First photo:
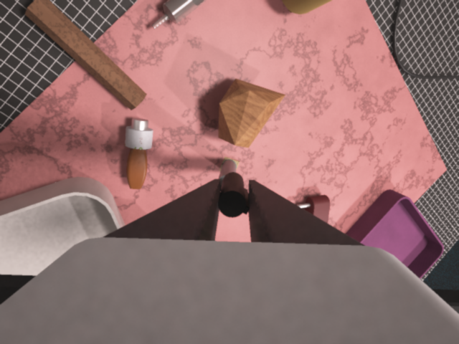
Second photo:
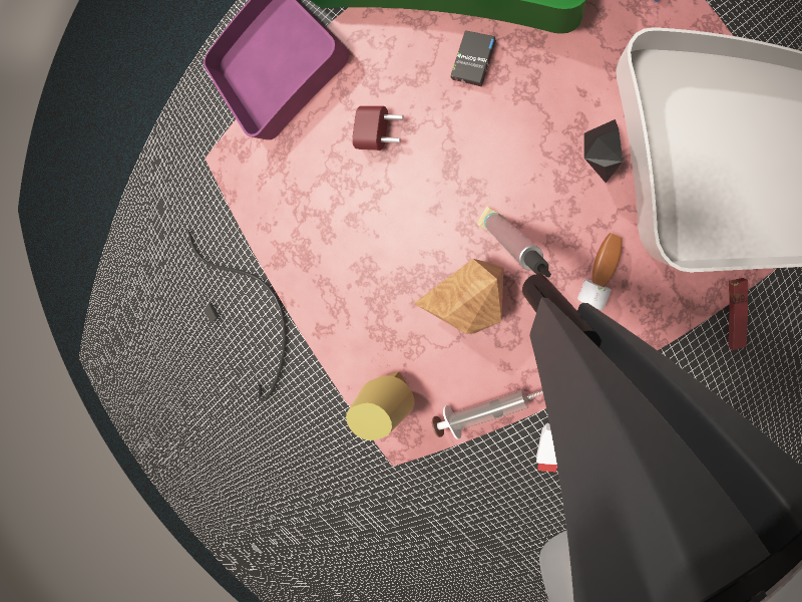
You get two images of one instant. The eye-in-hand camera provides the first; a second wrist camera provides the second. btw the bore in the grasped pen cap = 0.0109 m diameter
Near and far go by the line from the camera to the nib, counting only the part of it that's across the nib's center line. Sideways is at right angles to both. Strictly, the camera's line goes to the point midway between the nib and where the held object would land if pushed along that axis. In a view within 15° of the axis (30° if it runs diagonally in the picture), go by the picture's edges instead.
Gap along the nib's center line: 0.6 mm
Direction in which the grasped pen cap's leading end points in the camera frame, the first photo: [0.02, -0.18, 0.98]
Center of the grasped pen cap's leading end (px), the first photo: (233, 182)
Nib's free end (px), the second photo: (548, 274)
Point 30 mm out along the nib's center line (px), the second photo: (575, 302)
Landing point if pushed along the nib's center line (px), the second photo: (535, 287)

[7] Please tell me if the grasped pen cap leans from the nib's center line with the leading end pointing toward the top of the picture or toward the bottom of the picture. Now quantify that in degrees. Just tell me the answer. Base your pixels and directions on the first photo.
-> 0°
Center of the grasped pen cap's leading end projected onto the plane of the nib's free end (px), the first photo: (233, 182)
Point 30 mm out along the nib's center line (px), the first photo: (223, 204)
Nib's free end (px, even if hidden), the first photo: (225, 192)
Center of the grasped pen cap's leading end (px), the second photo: (535, 287)
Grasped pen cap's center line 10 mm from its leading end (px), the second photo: (543, 296)

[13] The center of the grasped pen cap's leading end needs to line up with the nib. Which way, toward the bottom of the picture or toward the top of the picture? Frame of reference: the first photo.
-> Down

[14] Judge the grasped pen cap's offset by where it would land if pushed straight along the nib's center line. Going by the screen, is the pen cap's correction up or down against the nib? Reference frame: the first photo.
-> The correction is down on the screen.
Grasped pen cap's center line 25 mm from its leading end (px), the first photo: (232, 191)
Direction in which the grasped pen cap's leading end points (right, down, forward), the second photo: [-0.02, -0.42, 0.91]

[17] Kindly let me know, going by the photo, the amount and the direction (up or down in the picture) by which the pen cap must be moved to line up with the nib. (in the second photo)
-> Up, 8.8 mm
